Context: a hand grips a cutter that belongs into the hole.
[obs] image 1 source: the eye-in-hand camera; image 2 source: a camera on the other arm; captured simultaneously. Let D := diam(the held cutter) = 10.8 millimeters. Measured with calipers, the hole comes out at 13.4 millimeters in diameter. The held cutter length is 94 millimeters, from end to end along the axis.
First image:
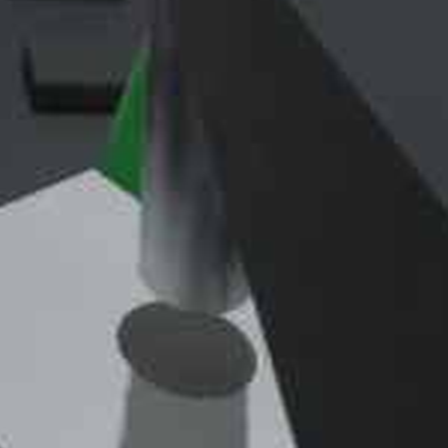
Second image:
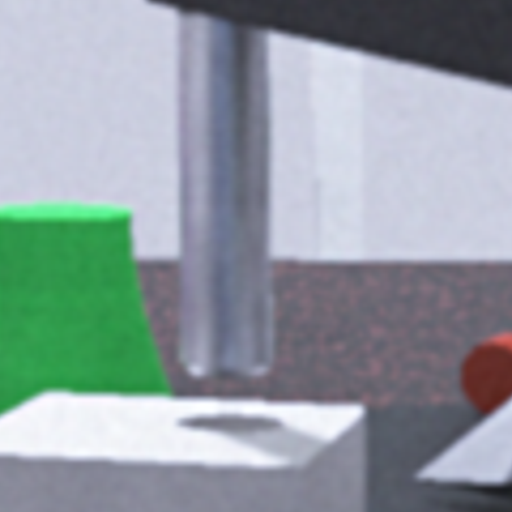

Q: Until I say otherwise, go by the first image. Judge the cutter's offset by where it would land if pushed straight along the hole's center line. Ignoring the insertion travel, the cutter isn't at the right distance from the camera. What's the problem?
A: It's too far from the camera.
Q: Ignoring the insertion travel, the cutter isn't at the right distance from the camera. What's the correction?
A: Bring it closer to the camera.
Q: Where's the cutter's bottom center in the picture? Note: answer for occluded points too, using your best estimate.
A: (193, 285)
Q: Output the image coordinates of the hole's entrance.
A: (185, 347)
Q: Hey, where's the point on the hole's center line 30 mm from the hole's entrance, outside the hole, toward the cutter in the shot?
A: (200, 67)
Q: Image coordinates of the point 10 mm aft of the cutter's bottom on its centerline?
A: (198, 194)
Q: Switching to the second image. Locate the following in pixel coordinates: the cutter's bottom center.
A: (227, 371)
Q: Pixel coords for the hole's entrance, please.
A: (230, 422)
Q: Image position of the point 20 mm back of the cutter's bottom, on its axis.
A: (225, 202)
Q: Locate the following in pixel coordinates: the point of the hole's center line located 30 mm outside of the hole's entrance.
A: (226, 168)
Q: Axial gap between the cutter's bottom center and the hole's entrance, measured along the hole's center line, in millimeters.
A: 6.0 mm
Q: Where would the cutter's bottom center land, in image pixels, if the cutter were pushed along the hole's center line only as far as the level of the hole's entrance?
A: (228, 420)
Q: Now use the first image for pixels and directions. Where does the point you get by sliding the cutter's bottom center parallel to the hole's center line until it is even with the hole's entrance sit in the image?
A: (190, 339)
